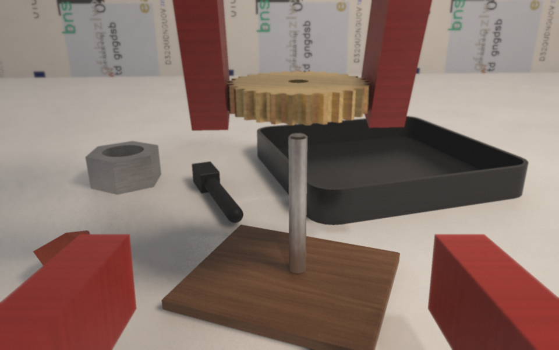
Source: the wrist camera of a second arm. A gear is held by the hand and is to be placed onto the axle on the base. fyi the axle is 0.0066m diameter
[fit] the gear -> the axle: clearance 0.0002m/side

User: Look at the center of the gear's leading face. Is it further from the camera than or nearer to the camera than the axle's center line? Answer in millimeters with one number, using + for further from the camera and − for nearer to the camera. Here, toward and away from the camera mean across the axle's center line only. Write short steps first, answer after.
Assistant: Bottom at (298, 107), axle at (298, 135)
Gap along the axis ≈ 9.7 mm
Pushed straight on, it lands at (298, 135)
Its miss has a component of 0.1 px further from the camera
Scale that way ≈ 0.75 px/mm
Offset = 0.1 / 0.75 = 0.1 mm
=> 0.1
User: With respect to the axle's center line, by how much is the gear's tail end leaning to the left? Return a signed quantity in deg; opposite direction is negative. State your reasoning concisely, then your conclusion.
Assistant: Bottom at (298, 107)
10 mm back along its center line: (298, 78)
If it were straight, that would be at (298, 78)
The difference has a component of 0.0 px to the right
At about 2.98 px/mm, that's 0.0 / 2.98 = 0.0 mm
Its tail end leans asin(0.0 / 10) = 0° that way
=> 0
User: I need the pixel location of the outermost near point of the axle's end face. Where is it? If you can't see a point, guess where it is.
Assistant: (298, 137)
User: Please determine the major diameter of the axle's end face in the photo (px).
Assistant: 15
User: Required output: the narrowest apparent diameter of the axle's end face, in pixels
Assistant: 4
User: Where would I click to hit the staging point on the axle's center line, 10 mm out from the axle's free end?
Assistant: (298, 106)
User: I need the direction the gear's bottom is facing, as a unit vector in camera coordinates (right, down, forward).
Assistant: [0.01, 0.93, 0.37]
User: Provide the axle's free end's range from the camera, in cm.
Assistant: 15.8 cm
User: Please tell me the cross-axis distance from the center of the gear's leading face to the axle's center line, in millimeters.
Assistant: 0.1
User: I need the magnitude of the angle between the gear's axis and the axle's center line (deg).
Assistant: 1
